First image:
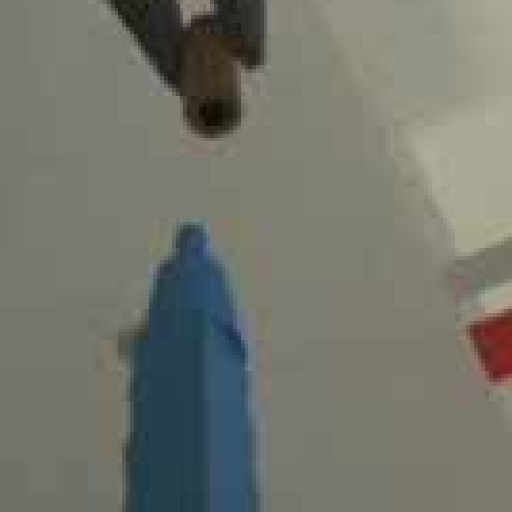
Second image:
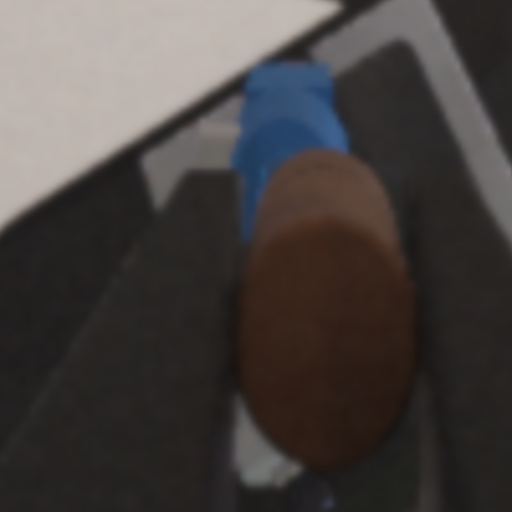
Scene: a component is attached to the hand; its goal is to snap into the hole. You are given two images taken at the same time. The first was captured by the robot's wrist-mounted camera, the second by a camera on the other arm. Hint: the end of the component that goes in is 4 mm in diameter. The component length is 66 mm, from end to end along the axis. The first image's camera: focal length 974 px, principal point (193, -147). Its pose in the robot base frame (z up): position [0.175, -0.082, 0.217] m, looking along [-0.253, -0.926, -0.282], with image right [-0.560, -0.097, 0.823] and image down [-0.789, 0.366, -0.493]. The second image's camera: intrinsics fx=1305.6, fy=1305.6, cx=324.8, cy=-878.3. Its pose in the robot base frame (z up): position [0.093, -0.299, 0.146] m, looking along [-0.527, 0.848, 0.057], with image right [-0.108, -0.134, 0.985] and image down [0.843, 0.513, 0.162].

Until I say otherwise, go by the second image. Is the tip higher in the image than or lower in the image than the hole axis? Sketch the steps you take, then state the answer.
Tip at (282, 197), hole at (323, 235)
Gap along the axis ≈ 26.2 mm
Pushed straight in, it lands at (273, 271)
Its miss has a component of 35.6 px down in the image
Scale that way ≈ 21.9 px/mm
Offset = 35.6 / 21.9 = 1.6 mm
Answer: lower

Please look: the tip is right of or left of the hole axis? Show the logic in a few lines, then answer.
Tip at (282, 197), hole at (323, 235)
Gap along the axis ≈ 26.2 mm
Pushed straight in, it lands at (273, 271)
Its miss has a component of 49.3 px left
Scale that way ≈ 16.76 px/mm
Offset = 49.3 / 16.76 = 2.9 mm
Answer: left

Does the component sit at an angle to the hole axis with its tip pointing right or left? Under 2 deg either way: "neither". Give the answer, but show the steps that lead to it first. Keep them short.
Tip at (282, 197)
50 mm back along its center line: (292, 119)
If it were straight, that would be at (292, 119)
The difference has a component of 0.0 px right
At about 9.19 px/mm, that's 0.0 / 9.19 = 0.0 mm
Its back end leans asin(0.0 / 50) = 0° that way
Answer: neither
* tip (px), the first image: (190, 236)
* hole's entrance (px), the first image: (213, 114)
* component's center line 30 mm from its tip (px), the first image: (193, 464)
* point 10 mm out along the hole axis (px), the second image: (322, 206)
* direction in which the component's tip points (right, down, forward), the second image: [0.01, -0.53, -0.85]
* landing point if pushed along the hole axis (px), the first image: (189, 113)
